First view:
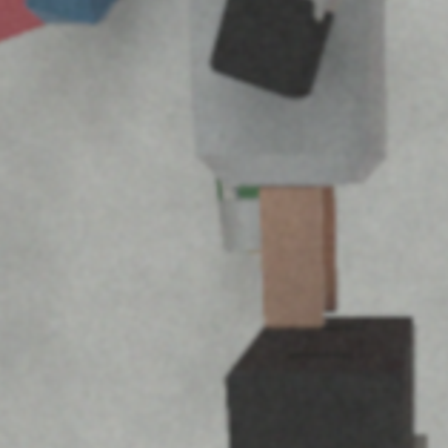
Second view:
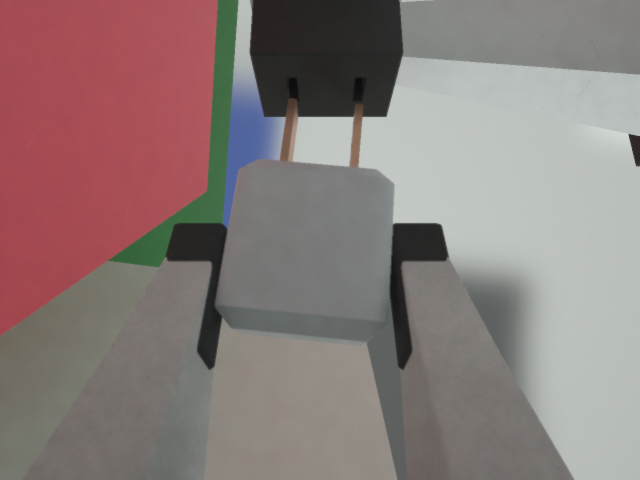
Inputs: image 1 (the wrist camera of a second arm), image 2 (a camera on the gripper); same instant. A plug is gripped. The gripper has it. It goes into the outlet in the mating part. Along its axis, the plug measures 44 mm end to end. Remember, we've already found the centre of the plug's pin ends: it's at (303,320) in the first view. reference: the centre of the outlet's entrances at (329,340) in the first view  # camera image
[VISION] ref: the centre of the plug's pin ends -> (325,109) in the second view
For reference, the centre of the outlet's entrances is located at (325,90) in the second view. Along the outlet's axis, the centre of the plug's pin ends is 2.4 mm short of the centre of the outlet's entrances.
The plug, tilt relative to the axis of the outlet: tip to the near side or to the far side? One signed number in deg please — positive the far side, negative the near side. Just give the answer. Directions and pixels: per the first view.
-6
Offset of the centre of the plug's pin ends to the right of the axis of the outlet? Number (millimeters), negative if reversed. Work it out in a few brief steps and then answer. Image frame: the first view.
Tip at (303,320), outlet at (329,340)
Gap along the axis ≈ 2.4 mm
Pushed straight in, it lands at (304,340)
Its miss has a component of 25.1 px left
Scale that way ≈ 8.86 px/mm
Offset = 25.1 / 8.86 = 2.8 mm
Answer: -2.8
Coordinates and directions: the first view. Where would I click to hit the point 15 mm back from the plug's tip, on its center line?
(299,185)
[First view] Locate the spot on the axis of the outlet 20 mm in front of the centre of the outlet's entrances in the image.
(323,161)
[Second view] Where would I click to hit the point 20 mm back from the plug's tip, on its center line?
(315,204)
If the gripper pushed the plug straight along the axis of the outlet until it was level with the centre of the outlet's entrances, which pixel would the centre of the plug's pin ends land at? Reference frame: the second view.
(325,99)
